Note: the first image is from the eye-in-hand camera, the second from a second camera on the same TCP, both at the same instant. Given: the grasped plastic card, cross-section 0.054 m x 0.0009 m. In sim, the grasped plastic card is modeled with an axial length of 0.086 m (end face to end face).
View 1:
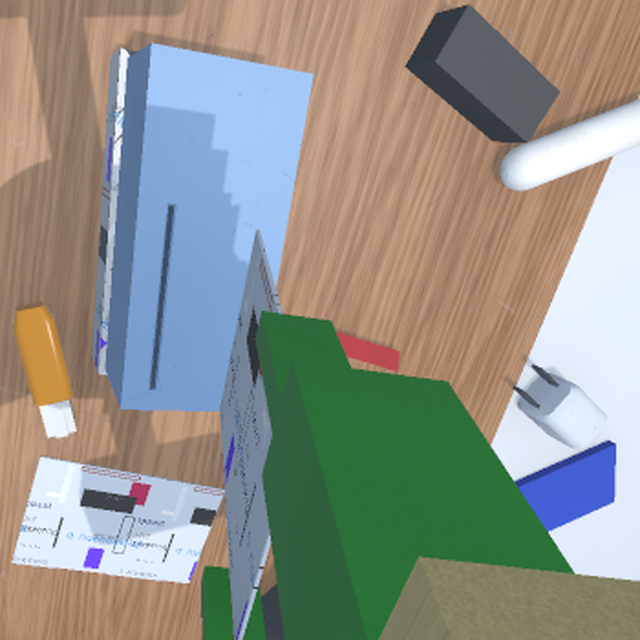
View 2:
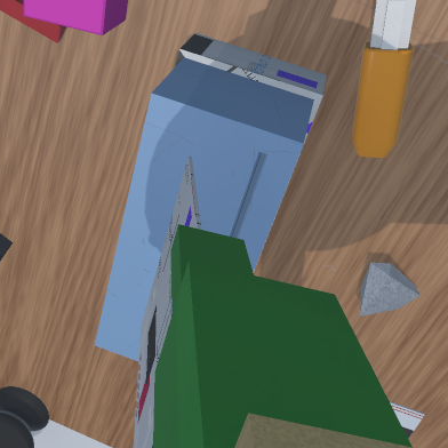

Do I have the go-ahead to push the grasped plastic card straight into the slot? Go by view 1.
Not yet. Tilt the grasped plastic card's tail end 14° right and 9° up in the image, pivoting on its leading end. Move the grasped plastic card 17.2 mm left and 2.8 mm up in the image. Then push it straight in.
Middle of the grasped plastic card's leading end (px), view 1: (237, 327)
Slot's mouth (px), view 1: (161, 303)
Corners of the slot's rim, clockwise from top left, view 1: (168, 208), (174, 208), (155, 387), (150, 387)
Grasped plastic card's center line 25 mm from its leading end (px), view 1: (243, 370)
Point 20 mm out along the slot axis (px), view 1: (176, 321)
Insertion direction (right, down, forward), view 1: [-0.26, -0.42, 0.87]
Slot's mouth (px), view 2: (234, 233)
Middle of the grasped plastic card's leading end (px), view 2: (164, 246)
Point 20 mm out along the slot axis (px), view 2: (222, 267)
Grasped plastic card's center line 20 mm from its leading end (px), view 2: (164, 278)
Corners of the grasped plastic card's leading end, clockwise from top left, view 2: (187, 160), (190, 161), (144, 322), (142, 321)
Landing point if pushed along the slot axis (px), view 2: (182, 213)
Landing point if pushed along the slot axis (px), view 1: (217, 309)
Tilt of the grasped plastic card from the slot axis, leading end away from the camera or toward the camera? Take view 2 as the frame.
Away
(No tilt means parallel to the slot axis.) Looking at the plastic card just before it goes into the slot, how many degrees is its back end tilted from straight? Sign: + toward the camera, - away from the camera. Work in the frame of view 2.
+12°
